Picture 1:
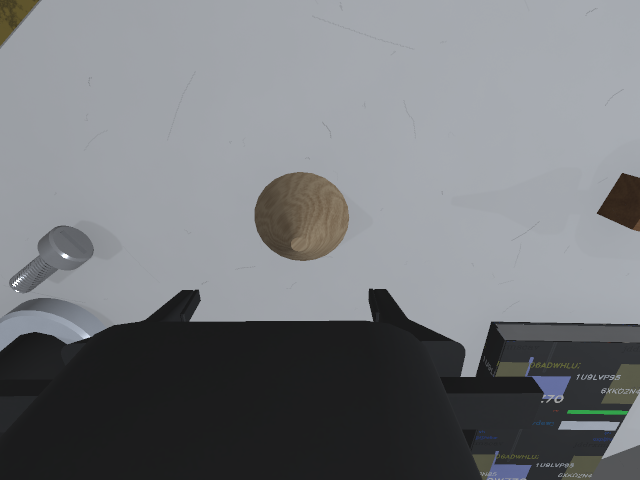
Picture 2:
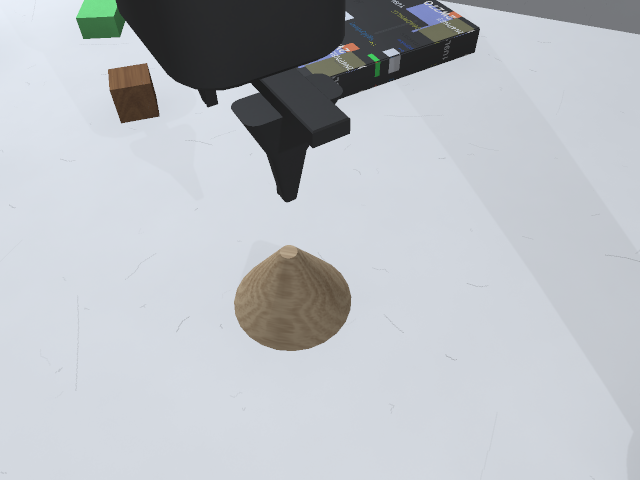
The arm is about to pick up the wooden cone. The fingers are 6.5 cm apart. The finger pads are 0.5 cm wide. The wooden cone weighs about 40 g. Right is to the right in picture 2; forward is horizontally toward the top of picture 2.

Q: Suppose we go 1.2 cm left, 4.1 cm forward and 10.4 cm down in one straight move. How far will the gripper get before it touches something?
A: About 8.8 cm
